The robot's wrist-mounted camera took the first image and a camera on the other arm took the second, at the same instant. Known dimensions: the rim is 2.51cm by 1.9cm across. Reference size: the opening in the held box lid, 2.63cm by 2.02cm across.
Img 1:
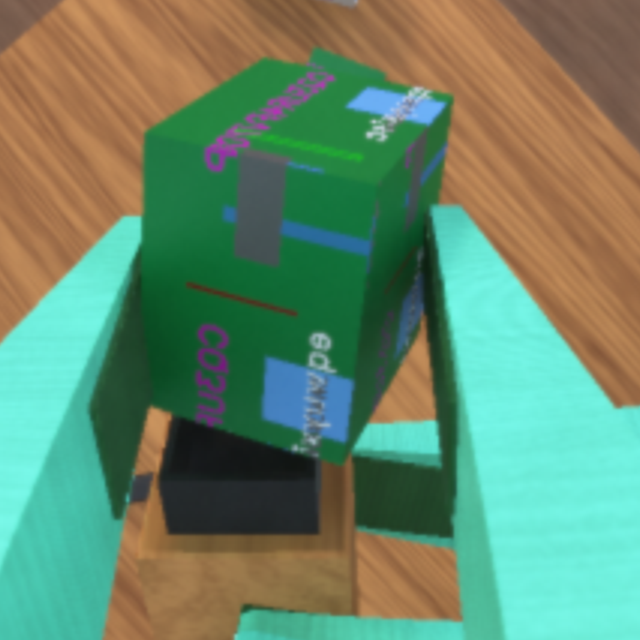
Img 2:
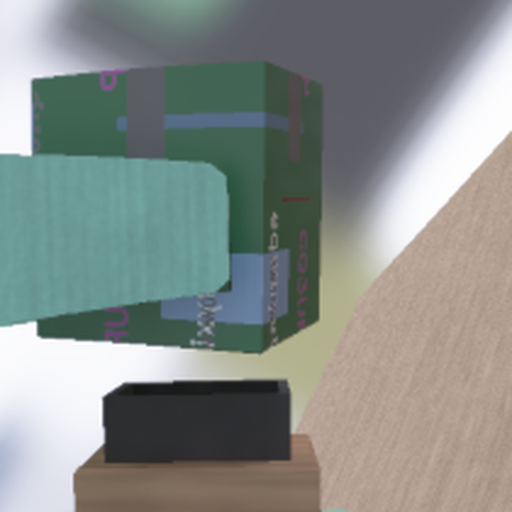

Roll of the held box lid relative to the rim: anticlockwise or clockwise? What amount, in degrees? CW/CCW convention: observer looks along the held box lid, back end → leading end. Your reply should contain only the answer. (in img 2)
Clockwise, 19°
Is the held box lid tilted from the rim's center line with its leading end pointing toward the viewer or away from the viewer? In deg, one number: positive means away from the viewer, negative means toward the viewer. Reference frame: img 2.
8
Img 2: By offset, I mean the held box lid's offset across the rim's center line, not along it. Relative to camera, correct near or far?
Far
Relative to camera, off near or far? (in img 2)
Near
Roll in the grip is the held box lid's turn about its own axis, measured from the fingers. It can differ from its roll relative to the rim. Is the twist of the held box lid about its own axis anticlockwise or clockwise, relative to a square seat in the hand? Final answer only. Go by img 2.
Clockwise
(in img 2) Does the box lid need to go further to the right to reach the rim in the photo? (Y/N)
Y
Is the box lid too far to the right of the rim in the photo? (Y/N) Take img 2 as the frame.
N
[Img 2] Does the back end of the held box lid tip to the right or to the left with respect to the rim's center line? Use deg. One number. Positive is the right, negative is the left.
1
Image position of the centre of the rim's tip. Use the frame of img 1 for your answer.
[243, 417]
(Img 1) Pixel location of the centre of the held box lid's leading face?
[289, 369]
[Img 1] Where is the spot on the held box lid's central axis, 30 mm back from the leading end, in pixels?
[309, 140]
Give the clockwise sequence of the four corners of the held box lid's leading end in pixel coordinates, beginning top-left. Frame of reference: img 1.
[248, 290], [419, 335], [342, 468], [141, 405]
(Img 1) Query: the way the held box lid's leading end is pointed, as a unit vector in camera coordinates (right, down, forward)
[-0.10, 0.92, 0.38]
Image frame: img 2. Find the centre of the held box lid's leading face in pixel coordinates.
[183, 329]
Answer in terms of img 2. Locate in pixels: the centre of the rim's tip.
[200, 386]
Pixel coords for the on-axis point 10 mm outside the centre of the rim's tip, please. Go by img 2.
[199, 316]
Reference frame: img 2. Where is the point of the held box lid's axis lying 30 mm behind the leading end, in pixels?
[183, 104]
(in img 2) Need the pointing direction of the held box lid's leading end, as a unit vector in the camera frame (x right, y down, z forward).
[-0.01, 0.95, 0.33]
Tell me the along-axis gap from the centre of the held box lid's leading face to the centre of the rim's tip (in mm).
8.5 mm
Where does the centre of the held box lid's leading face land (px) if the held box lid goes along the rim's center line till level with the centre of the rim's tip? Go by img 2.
[185, 392]
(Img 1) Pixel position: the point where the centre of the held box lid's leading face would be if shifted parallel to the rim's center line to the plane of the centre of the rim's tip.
[294, 423]
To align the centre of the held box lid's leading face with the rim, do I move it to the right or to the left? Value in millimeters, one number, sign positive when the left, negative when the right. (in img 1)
6.3
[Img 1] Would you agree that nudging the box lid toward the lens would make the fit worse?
Yes
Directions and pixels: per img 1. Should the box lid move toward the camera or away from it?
away
